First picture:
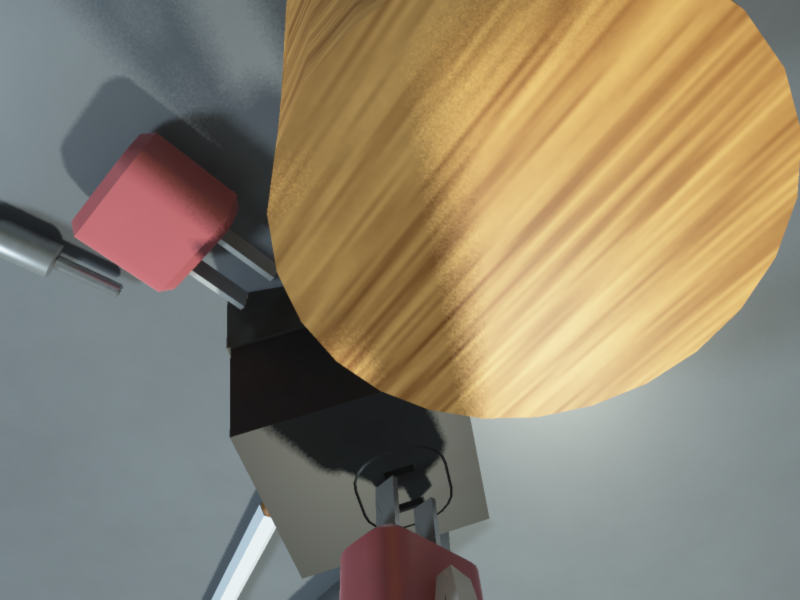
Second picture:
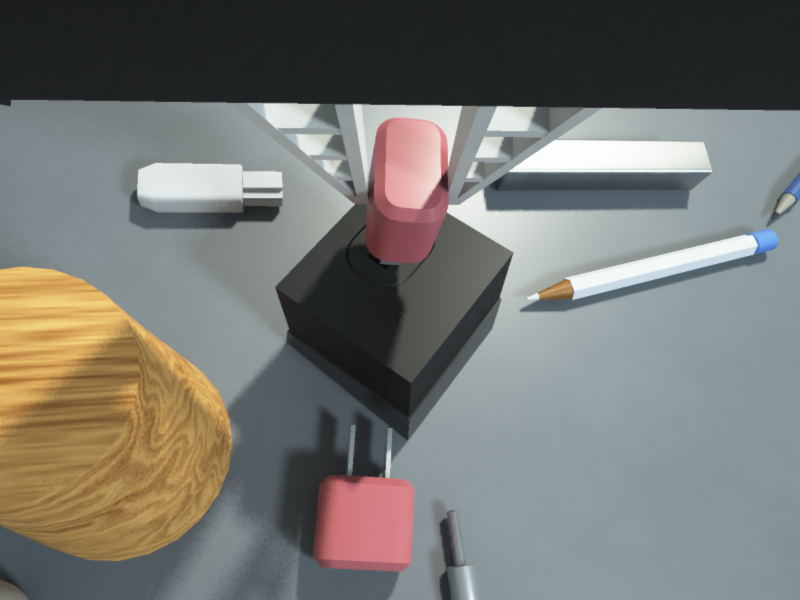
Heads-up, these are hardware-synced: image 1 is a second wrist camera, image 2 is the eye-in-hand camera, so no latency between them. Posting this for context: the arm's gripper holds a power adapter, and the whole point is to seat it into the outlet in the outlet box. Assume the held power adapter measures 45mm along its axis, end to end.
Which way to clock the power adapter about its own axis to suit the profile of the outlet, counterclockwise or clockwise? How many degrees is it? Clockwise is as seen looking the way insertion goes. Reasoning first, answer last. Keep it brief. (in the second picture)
Across its tip, its midline runs from x=380, y=244 to x=400, y=245
Matched to the outlet, that would run from x=382, y=239 to x=398, y=250
So it's rolled about 36° counterclockwise
=> Clockwise, 36°
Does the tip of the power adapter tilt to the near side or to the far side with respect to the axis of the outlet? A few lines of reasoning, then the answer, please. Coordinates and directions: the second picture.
Tip at x=390, y=244
30 mm back along its center line: x=404, y=195
If it were straight, that would be at x=389, y=185
The difference has a component of 8.8 px to the near side
At about 2.93 px/mm, that's 8.8 / 2.93 = 3.0 mm
Its tail end leans asin(3.0 / 30) = 6° that way, so its tip points to the far side
=> Far side
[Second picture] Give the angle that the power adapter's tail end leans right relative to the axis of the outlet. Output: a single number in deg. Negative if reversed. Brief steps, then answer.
Tip at x=390, y=244
30 mm back along its center line: x=404, y=195
If it were straight, that would be at x=389, y=185
The difference has a component of 14.4 px right
At about 3.65 px/mm, that's 14.4 / 3.65 = 3.9 mm
Its tail end leans asin(3.9 / 30) = 7° that way, so its tip points left
=> 7
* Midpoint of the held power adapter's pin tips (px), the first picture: x=405, y=492
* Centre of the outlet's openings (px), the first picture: x=404, y=489
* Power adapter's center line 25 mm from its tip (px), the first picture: x=412, y=588
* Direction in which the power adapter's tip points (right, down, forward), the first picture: [-0.05, -0.57, 0.82]
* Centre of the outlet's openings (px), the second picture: x=390, y=246
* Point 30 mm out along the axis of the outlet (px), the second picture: x=390, y=187
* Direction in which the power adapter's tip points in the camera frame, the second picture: [-0.14, 0.37, 0.92]
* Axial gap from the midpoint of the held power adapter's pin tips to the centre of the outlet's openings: 1.2 mm
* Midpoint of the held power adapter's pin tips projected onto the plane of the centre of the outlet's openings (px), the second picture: x=390, y=246
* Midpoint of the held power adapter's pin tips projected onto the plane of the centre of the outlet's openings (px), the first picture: x=404, y=489
